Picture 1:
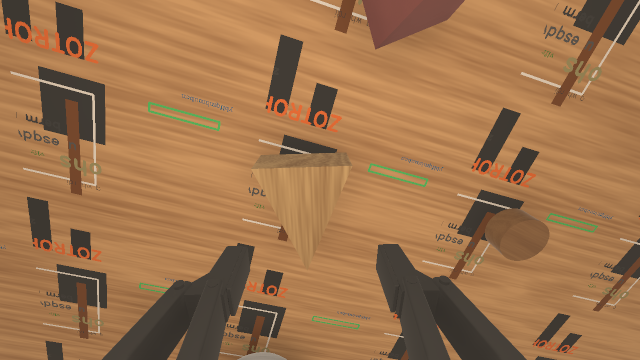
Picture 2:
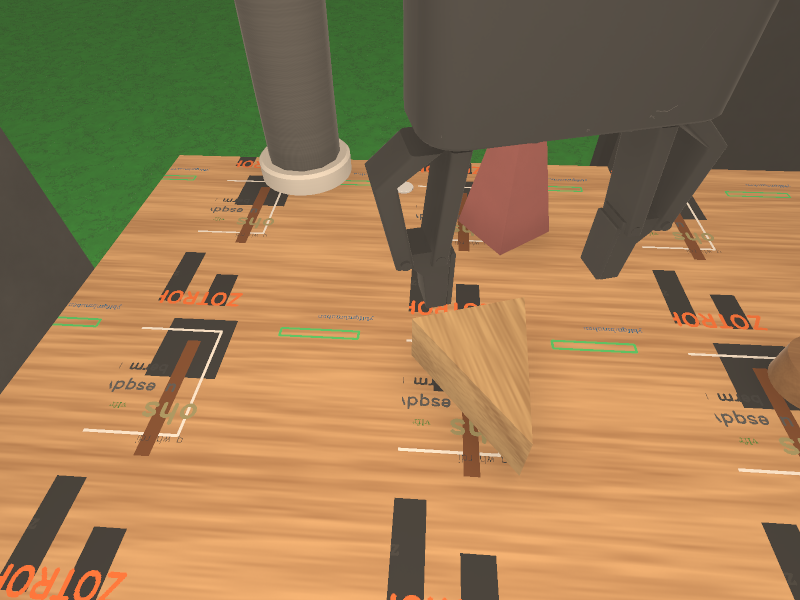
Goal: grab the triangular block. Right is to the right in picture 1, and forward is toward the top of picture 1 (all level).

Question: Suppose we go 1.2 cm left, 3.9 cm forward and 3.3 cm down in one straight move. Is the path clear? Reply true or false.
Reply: true
